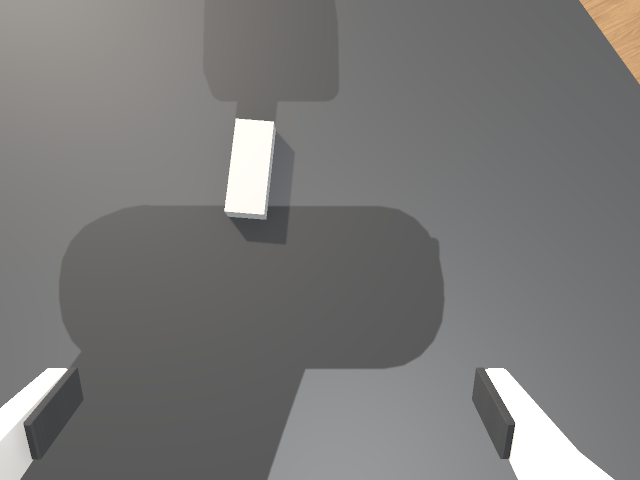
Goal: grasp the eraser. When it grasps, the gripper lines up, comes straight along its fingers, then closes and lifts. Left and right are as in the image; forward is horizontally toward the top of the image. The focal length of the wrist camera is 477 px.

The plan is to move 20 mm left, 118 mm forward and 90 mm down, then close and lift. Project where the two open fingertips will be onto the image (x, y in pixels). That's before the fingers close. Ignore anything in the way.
(150, 123) and (363, 124)

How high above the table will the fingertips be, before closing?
23 mm

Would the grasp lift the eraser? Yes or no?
No

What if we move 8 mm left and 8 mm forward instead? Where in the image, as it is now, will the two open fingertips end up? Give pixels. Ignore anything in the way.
(54, 354) and (442, 354)

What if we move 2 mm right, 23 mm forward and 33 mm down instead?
(138, 303) and (444, 304)
